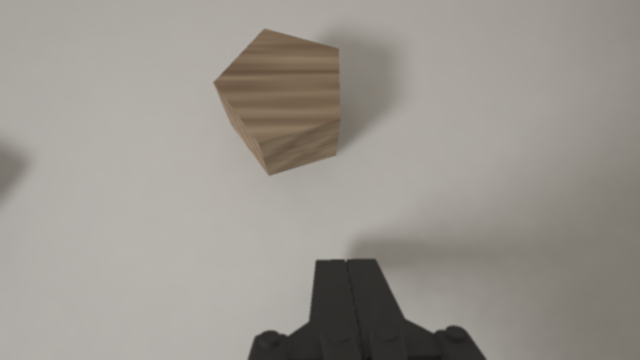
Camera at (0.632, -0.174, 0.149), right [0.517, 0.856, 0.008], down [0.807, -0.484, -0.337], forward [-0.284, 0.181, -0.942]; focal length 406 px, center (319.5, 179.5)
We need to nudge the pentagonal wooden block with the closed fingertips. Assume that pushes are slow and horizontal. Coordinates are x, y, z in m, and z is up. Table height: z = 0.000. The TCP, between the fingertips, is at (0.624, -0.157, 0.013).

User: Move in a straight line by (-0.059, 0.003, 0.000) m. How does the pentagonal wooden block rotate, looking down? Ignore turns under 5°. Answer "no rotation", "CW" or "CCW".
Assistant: CW

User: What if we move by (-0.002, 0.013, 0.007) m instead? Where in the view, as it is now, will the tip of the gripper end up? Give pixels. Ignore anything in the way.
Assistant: (377, 244)

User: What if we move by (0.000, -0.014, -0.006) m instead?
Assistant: (309, 298)

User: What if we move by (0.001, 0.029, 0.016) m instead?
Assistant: (431, 221)

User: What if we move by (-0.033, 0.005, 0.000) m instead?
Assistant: (307, 185)

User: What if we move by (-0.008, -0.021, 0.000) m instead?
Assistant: (277, 285)
